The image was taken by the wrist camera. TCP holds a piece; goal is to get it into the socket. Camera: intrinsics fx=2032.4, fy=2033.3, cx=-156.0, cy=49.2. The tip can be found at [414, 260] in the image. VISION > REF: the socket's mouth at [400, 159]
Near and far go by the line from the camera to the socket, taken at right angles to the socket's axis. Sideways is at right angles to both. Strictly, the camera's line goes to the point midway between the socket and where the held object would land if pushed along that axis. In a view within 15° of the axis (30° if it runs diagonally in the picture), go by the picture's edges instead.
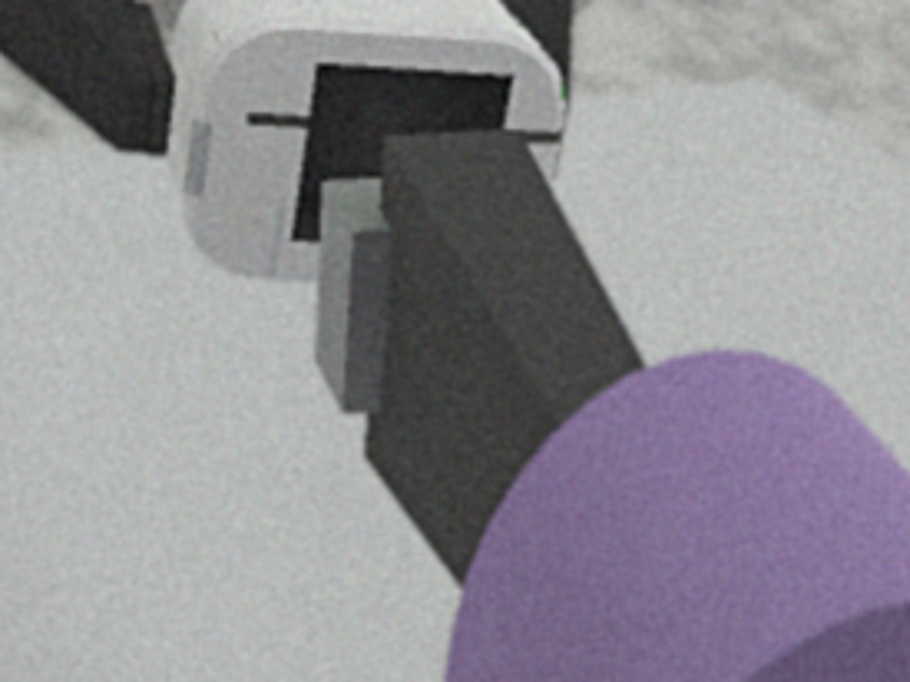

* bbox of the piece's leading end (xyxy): [316, 170, 516, 348]
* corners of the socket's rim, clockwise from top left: [316, 62], [514, 74], [481, 254], [290, 241]
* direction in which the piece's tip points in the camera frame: [-0.04, -0.38, 0.92]
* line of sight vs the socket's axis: 26°
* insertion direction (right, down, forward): [0.03, -0.34, 0.94]
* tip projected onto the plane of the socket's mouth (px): [378, 191]
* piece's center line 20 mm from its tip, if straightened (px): [481, 386]
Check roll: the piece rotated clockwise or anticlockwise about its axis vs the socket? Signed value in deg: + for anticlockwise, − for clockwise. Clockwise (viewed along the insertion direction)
6
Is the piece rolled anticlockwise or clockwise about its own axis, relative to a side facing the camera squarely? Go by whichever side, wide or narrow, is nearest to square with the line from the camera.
clockwise
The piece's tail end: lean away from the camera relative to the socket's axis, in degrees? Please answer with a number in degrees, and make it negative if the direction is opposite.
5
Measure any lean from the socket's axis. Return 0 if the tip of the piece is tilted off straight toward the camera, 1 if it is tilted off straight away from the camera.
0
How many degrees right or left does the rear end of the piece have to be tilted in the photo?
2° left.
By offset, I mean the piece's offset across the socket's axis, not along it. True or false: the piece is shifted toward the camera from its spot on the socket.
False
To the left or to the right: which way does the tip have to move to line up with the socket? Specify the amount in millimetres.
2.9 mm right
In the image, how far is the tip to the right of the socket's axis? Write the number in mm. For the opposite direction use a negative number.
-2.9
